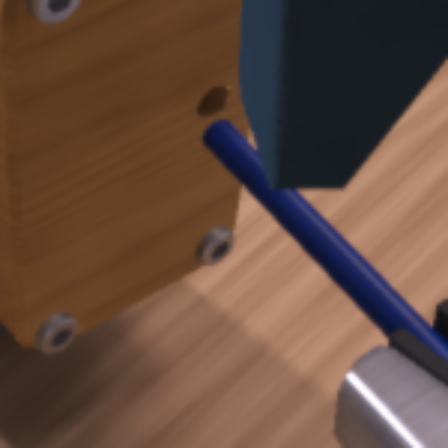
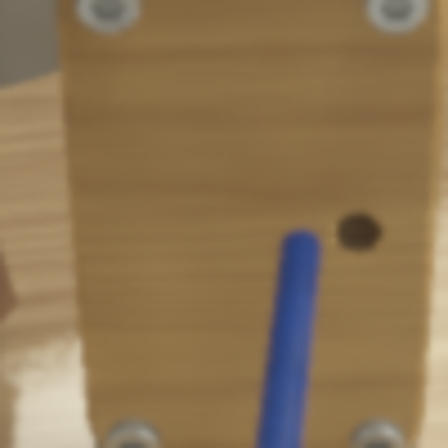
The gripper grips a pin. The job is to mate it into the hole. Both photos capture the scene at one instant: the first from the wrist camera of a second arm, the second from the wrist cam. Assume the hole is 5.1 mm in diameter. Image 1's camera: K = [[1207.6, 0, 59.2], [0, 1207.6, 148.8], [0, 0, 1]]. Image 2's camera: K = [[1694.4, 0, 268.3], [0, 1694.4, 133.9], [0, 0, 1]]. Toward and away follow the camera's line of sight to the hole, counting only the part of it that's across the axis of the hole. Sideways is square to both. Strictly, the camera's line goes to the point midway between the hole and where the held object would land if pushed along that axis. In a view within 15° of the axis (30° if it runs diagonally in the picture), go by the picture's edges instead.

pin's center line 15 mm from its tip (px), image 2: [290, 339]
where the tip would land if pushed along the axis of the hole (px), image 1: [177, 98]
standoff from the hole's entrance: 7.6 mm
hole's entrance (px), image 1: [213, 102]
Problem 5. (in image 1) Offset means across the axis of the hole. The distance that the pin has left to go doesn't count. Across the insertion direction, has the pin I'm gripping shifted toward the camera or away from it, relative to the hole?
It has shifted toward the camera.
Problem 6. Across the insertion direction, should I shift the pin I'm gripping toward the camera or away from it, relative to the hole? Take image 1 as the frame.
I should shift it away from the camera.
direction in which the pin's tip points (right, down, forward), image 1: [-0.49, -0.60, 0.63]
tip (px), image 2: [301, 246]
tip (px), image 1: [216, 132]
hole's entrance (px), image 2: [358, 233]
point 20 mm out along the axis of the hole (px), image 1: [321, 194]
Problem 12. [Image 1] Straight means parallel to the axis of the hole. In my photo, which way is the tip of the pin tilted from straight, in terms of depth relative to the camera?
Away from the camera
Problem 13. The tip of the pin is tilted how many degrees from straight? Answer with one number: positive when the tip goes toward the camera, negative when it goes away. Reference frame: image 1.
-3°
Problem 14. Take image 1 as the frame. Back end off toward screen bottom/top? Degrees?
Toward screen bottom, 4°
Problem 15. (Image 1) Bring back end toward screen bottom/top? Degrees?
Toward screen top, 4°
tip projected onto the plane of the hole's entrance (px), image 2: [299, 204]
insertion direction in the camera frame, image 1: [-0.56, -0.57, 0.60]
